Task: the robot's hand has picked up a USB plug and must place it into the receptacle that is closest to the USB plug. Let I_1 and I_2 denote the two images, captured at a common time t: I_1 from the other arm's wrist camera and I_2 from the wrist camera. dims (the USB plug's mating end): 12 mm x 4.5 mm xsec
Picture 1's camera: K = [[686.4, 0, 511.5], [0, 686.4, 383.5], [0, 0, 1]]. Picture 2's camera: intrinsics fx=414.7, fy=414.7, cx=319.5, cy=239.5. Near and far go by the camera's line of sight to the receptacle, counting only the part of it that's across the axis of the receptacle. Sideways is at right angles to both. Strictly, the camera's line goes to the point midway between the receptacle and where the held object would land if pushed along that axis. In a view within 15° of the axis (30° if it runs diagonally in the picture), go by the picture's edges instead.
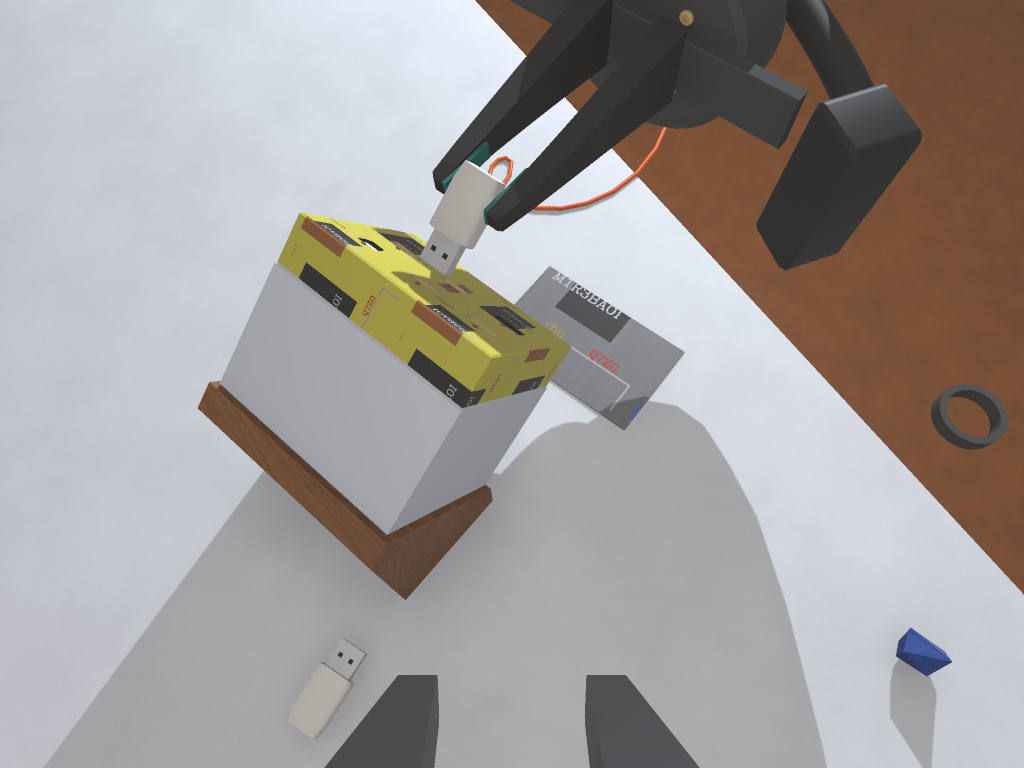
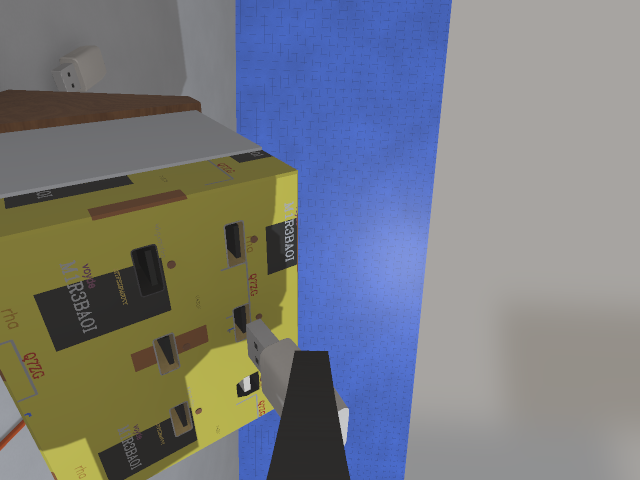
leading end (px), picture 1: (434, 267)
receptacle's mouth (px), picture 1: (425, 284)
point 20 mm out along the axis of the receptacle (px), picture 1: (452, 234)
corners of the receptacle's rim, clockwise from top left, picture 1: (409, 274), (416, 275), (441, 294), (434, 293)
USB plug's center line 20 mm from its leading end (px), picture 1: (462, 215)
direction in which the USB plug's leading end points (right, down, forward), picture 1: [-0.50, 0.81, 0.31]
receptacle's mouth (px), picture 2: (242, 322)
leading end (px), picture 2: (254, 337)
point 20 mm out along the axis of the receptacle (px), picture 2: (277, 367)
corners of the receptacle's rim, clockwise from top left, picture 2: (233, 309), (248, 303), (251, 335), (236, 342)
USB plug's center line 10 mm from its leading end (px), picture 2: (272, 360)
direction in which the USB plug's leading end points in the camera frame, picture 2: [-0.58, -0.43, 0.69]
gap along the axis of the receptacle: 7.0 mm
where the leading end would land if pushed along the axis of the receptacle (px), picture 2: (242, 323)
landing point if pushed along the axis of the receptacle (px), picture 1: (425, 284)
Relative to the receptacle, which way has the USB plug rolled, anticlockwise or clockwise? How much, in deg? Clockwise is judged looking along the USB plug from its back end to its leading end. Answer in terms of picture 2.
0 degrees
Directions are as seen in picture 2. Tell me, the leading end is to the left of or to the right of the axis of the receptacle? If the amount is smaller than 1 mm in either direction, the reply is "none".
none
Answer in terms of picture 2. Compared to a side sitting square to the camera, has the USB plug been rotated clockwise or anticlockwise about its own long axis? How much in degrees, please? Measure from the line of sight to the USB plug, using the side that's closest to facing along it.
24 degrees clockwise
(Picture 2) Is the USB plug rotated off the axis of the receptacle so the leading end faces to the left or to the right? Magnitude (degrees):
0 degrees
